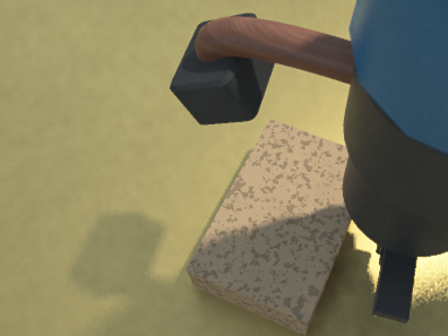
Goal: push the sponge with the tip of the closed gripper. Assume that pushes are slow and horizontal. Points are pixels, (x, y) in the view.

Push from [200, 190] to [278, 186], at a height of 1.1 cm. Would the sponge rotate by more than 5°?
Yes
